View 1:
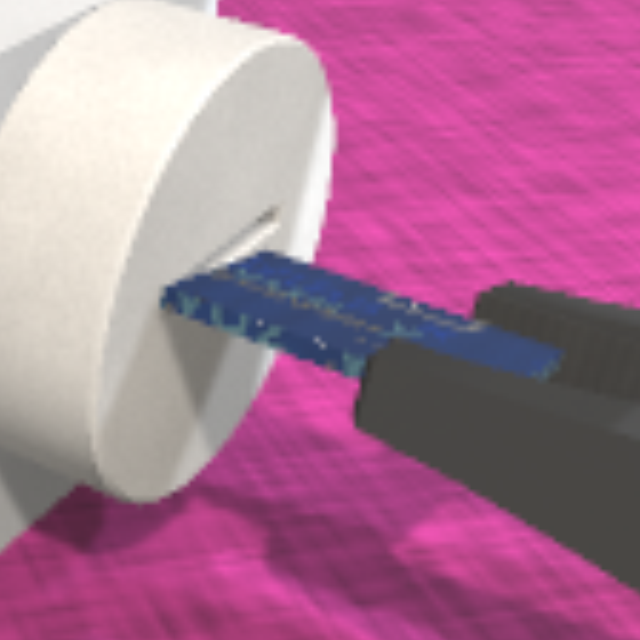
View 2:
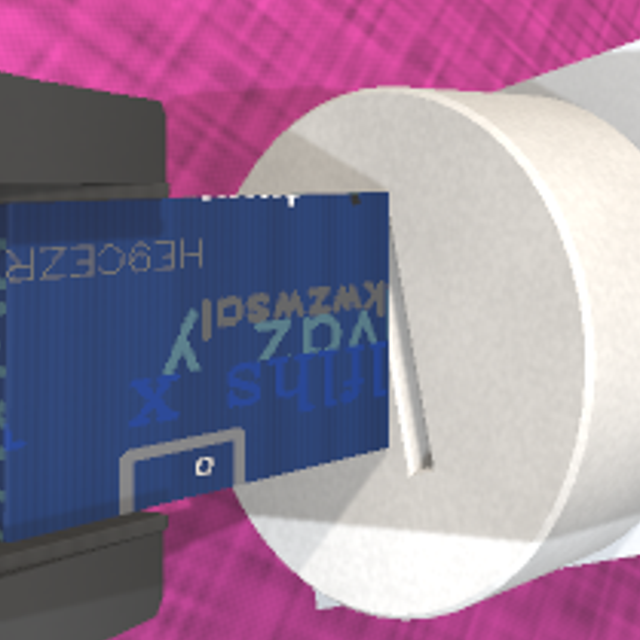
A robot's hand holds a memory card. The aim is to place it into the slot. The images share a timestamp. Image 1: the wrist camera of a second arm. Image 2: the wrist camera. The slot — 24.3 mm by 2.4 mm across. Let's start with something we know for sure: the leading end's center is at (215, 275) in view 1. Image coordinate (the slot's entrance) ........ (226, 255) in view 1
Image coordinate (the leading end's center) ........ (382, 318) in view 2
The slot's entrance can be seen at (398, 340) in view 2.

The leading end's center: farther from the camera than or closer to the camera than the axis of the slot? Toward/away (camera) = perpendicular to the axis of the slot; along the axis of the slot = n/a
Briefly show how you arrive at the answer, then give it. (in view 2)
View 2: leading end at (382, 318), slot at (398, 340)
View 1: leading end at (215, 275), slot at (226, 255)
Let g be the gap along the axis, d the offset away from view 2's camera, and s the offset downward in view 2
s ≈ -2.2 mm
In view 2 it looks 1.1 mm out along the axis: 0.75 g + 0.66 d + 0.01 s = 1.1
In view 1 it looks 2.4 mm across the axis (down is positive): 0.91 d - 0.41 s = 2.4
Solving: g = 0.0 mm, d = 1.6 mm
Answer: Farther
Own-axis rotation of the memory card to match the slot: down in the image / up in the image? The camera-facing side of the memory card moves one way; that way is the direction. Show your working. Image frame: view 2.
Across its leading end, its midline runs from (382, 446) to (382, 191)
Matched to the slot, that would run from (404, 445) to (361, 195)
So it's rolled about 14° down in the image
Answer: Up
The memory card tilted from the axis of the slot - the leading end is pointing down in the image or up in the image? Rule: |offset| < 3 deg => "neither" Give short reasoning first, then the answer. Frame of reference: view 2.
Leading end at (382, 318)
30 mm back along its center line: (29, 367)
If it were straight, that would be at (29, 367)
The difference has a component of 0.0 px down in the image
At about 13.86 px/mm, that's 0.0 / 13.86 = 0.0 mm
Its rear end leans asin(0.0 / 30) = 0° that way
Answer: neither
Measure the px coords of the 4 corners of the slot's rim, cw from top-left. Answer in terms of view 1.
(168, 290), (281, 203), (278, 223), (166, 311)
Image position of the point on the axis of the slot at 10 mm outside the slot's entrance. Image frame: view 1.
(317, 286)
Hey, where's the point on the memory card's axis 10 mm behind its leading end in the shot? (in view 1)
(305, 308)
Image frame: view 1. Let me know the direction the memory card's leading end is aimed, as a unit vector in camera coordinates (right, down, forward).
[-0.81, -0.32, 0.49]
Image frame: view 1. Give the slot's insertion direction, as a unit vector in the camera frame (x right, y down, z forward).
[-0.81, -0.32, 0.49]
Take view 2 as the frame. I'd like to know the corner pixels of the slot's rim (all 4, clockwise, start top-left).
(367, 217), (385, 211), (430, 467), (411, 471)
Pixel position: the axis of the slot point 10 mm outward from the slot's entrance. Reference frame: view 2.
(301, 356)
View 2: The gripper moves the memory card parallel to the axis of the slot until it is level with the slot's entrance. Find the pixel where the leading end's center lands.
(384, 318)
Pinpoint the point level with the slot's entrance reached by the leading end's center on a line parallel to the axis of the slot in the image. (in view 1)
(214, 275)
